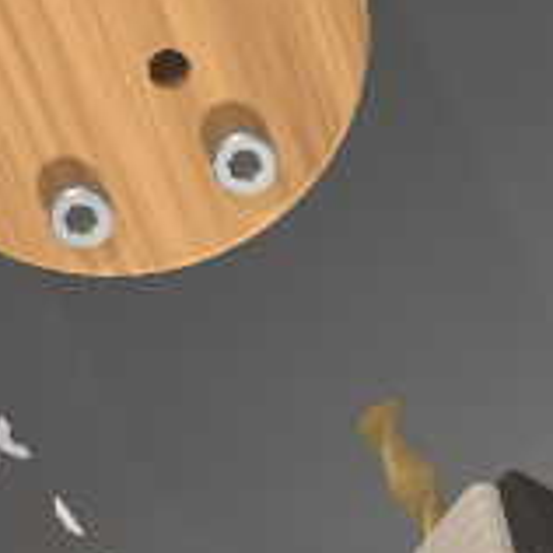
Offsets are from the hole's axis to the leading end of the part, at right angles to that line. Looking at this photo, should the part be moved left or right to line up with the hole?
It should be moved left.
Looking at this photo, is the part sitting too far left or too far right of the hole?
It's sitting too far right.
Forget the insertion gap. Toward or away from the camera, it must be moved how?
Toward the camera
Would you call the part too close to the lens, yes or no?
No
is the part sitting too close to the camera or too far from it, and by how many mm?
too far from the camera, 9.1 mm
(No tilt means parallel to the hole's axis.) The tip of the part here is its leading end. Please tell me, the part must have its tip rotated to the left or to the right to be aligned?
To the right.
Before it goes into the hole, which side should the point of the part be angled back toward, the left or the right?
It should be angled back toward the right.
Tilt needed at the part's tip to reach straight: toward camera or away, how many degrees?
Away, 4°
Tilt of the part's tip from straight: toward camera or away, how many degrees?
Toward, 4°
